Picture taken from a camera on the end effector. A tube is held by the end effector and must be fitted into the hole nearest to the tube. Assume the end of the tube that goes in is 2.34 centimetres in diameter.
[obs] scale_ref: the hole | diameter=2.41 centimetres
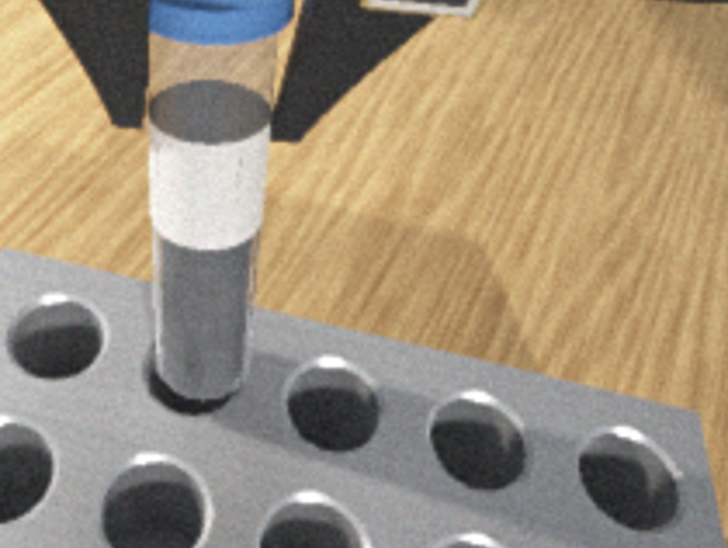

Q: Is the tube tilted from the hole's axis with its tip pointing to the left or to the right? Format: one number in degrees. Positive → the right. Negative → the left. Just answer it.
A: 4

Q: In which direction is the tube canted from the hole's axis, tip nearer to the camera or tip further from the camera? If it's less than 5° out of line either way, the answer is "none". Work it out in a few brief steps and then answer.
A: If it were straight, the tube would be seen about 29° from end-on
It's seen about 39° from end-on
Its top leans 39 - 29 = 10° further from the camera, so its tip points nearer to the camera
So: Nearer
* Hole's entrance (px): (193, 369)
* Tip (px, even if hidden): (203, 364)
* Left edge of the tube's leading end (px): (162, 361)
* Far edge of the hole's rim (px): (198, 330)
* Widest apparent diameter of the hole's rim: 92 px
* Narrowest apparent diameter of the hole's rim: 83 px
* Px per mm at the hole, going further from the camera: 3.5
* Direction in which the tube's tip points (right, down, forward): [-0.02, 0.76, 0.65]
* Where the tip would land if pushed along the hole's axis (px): (202, 373)
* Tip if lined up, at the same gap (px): (194, 361)
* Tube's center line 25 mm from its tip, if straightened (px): (210, 311)
